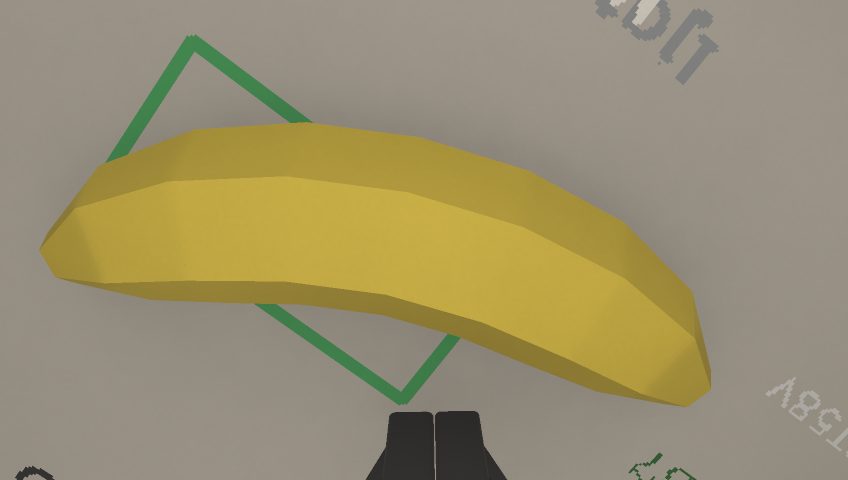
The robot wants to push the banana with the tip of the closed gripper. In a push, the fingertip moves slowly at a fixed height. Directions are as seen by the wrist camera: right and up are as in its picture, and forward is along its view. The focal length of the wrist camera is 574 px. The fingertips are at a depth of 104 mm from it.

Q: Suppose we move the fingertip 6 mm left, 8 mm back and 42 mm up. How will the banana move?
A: It slides, and turns counterclockwise by about 15° (seen from above).

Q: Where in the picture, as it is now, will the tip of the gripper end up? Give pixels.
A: (398, 206)

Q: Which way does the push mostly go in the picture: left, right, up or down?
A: up

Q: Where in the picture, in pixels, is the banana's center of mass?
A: (395, 253)

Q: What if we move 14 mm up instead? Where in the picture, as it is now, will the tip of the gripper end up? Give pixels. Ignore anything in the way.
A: (434, 368)
